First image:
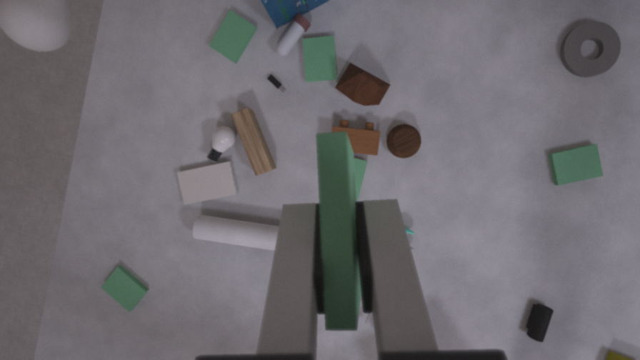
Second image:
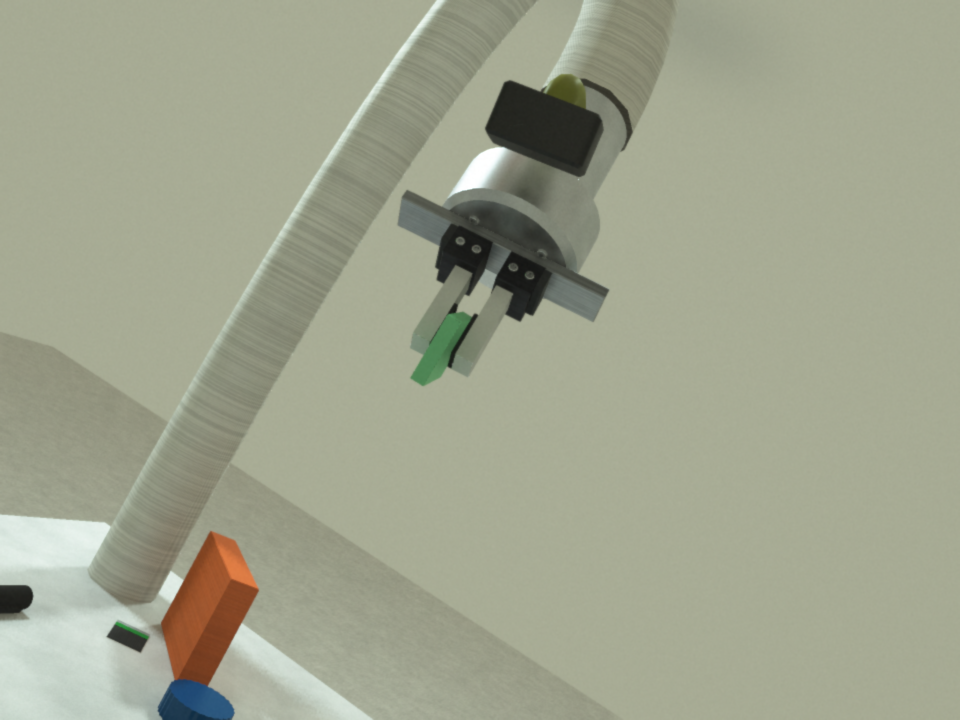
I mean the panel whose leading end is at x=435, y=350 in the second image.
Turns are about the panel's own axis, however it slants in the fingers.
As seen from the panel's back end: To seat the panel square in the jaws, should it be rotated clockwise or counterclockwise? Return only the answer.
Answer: clockwise
